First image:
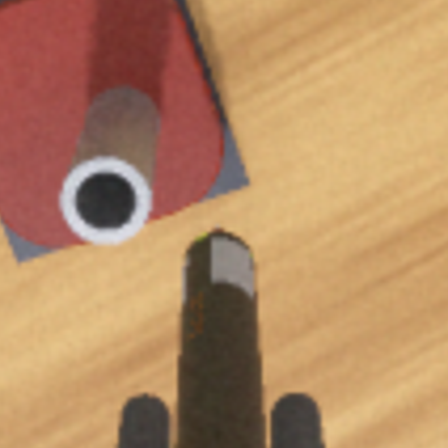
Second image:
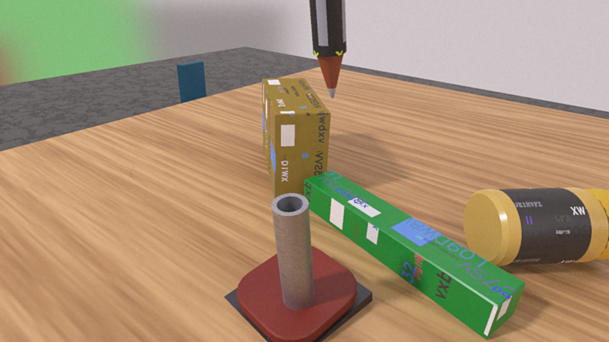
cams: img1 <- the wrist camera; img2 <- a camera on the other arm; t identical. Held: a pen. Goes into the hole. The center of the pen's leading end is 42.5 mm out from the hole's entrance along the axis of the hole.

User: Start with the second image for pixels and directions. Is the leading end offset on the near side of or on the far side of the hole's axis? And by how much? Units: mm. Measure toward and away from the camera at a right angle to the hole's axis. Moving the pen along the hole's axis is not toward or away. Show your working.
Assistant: The second image: leading end at [332, 97], hole at [289, 204]
The first image: leading end at [218, 229], hole at [105, 201]
Let g be the gap along the axis, d the offset away from the second image's camera, and s the offset to the right in the second image
s ≈ 14.5 mm
In the second image it looks 26.5 mm out along the axis: 0.8 g + 0.6 d - 0.04 s = 26.5
In the first image it looks 13.9 mm across the axis (right is positive): -0.99 d + 0.17 s = 13.9
Solving: g = 42.5 mm, d = -11.6 mm
=> 11.6 mm to the near side
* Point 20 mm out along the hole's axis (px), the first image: [96, 243]
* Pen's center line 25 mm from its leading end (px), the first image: [219, 307]
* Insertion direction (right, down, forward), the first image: [-0.01, -0.25, 0.97]
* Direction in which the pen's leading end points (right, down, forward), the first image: [-0.01, -0.29, 0.96]
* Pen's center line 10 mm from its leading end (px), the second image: [330, 60]
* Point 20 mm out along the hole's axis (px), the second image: [285, 154]
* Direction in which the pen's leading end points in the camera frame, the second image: [0.09, 0.84, 0.54]
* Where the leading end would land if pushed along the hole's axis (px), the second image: [334, 223]
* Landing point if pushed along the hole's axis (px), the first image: [217, 142]
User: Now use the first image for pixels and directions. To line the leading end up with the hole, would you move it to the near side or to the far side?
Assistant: Far side
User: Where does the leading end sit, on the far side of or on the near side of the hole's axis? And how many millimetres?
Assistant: 10.7 mm to the near side
